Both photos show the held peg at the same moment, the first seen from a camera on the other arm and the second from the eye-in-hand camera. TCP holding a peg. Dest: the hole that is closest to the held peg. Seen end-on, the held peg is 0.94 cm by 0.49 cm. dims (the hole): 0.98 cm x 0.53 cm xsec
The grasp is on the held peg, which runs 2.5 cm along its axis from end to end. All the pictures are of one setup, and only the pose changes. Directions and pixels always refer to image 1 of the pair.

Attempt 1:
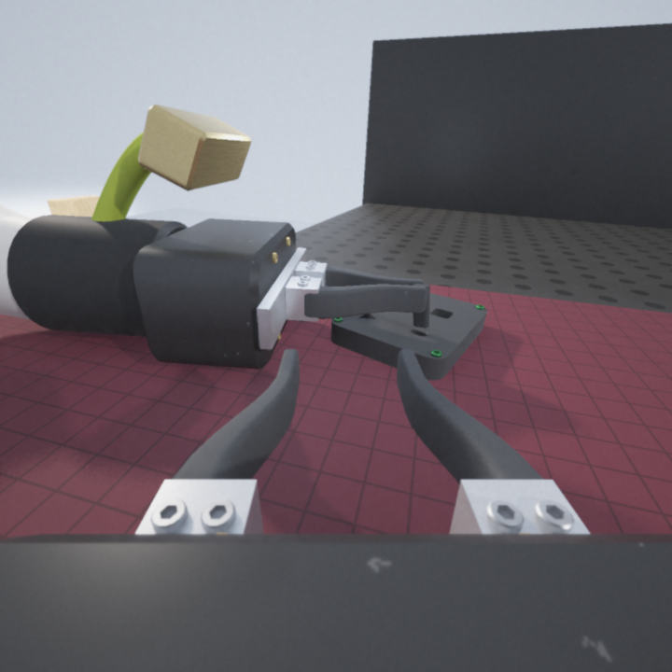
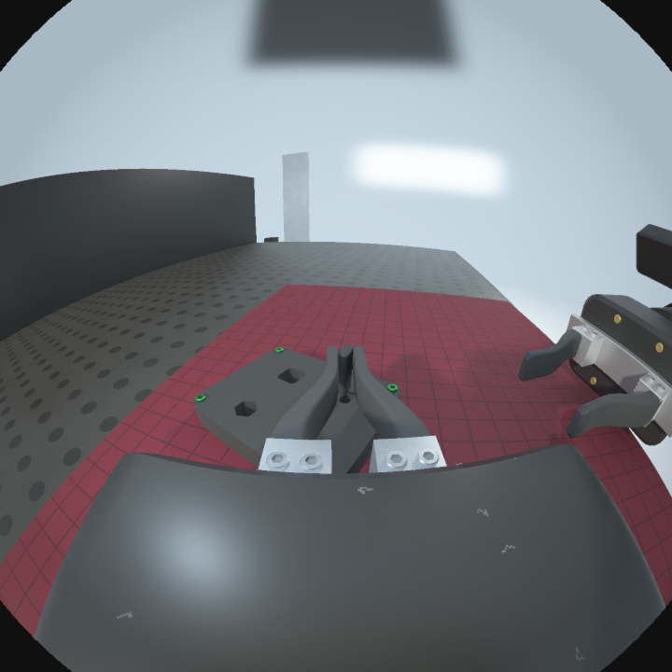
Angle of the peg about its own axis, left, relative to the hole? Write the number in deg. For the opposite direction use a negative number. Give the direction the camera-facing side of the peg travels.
-7.1

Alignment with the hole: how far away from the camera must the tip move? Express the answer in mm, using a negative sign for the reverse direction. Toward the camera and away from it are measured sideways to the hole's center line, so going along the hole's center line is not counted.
-2

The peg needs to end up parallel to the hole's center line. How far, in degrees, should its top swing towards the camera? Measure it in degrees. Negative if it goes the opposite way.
-2.8

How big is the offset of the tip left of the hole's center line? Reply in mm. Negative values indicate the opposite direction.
0
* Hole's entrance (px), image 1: [419, 332]
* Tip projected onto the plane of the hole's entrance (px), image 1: [420, 331]
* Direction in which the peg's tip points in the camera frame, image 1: [0.11, 0.87, 0.48]
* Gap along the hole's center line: 4 mm

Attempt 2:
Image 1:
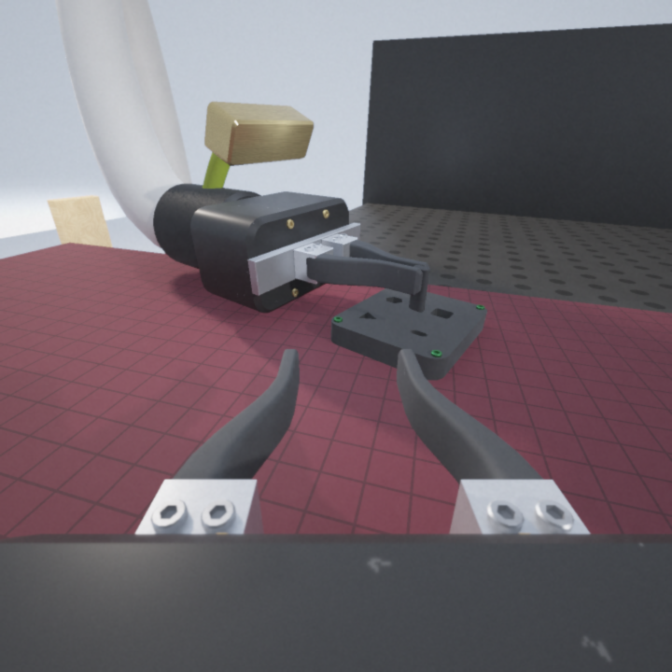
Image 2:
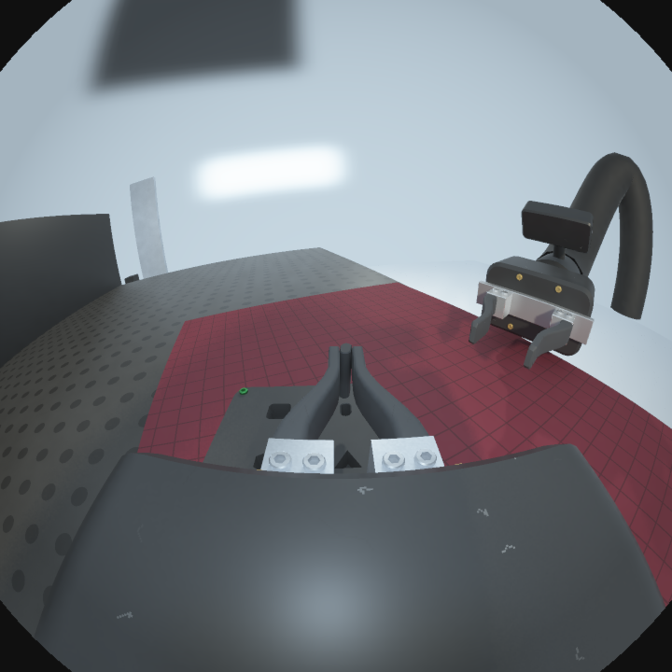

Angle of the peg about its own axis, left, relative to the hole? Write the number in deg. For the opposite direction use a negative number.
8.8

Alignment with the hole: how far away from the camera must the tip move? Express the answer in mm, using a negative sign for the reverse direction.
-1

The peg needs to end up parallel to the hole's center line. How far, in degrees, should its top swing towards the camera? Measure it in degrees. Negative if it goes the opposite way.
-3.2

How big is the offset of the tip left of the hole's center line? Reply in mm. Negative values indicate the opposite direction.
4
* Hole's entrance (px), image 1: [419, 332]
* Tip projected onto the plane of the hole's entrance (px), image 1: [413, 331]
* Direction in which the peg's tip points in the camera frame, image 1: [0.00, 0.86, 0.51]
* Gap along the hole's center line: 14 mm

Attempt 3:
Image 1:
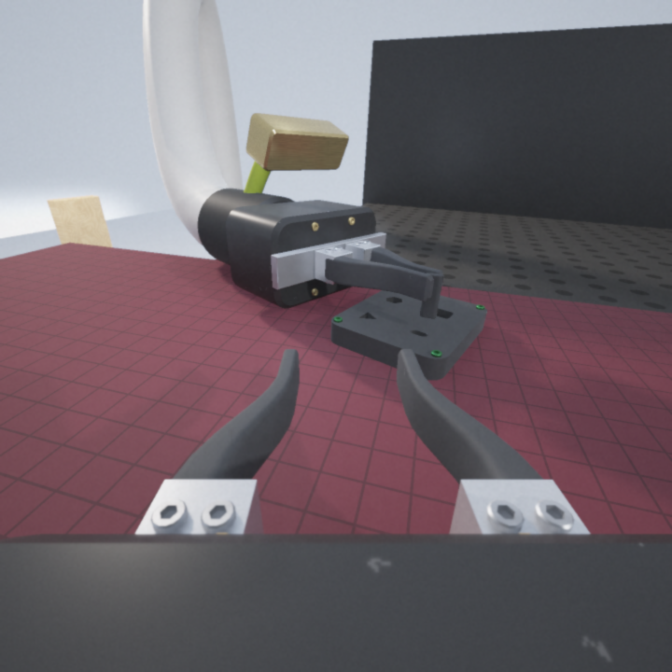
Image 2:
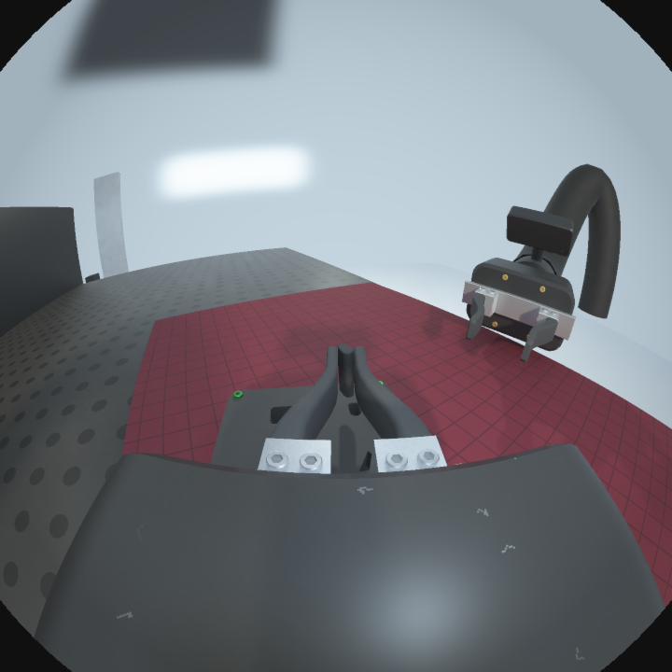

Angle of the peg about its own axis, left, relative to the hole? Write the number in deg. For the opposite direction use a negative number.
-17.7

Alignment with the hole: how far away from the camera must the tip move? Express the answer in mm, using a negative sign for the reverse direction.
-3

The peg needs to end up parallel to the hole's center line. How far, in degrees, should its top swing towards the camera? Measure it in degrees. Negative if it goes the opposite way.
3.5

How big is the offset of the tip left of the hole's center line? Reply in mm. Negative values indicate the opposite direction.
-3
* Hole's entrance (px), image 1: [419, 332]
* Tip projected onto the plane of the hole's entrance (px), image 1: [425, 331]
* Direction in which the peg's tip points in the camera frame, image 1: [-0.04, 0.91, 0.42]
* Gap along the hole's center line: 9 mm
